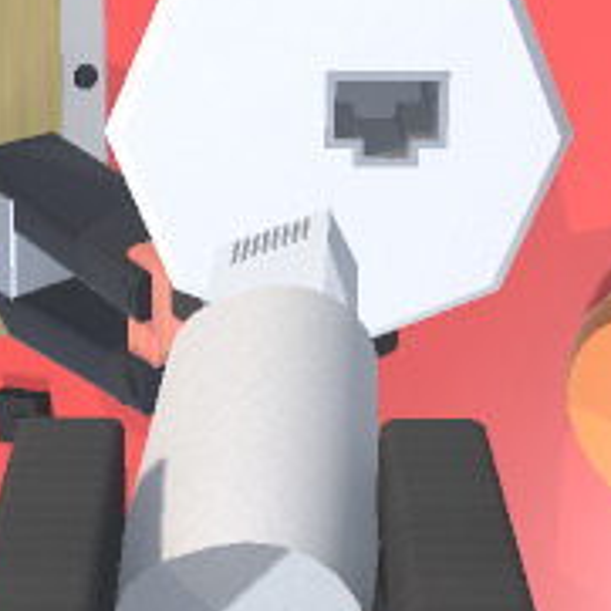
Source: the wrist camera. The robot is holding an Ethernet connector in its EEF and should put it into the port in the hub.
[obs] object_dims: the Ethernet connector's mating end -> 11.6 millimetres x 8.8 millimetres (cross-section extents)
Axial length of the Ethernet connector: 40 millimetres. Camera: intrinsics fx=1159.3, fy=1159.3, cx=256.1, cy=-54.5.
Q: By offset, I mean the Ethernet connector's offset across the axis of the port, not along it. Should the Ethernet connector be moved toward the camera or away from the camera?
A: toward the camera

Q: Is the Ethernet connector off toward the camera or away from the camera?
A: away from the camera

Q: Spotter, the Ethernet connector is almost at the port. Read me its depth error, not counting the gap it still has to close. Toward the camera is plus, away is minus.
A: -3.2 mm

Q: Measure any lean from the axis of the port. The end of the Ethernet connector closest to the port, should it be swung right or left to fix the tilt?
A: It should be swung left.

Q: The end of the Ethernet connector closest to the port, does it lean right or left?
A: It leans right.

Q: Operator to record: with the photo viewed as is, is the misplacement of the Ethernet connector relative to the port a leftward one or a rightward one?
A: Leftward

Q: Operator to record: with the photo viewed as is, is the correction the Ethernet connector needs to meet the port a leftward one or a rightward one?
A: Rightward

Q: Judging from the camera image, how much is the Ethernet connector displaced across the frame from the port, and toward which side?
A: 13.1 mm toward the left

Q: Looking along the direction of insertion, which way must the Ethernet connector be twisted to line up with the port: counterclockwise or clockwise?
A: clockwise

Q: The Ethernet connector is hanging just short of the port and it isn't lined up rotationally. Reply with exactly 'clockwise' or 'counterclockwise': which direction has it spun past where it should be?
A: counterclockwise

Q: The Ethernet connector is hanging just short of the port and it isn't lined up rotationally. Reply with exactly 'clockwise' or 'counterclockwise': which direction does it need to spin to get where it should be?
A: clockwise

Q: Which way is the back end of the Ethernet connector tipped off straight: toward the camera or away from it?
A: The back end is tipped away from the camera.
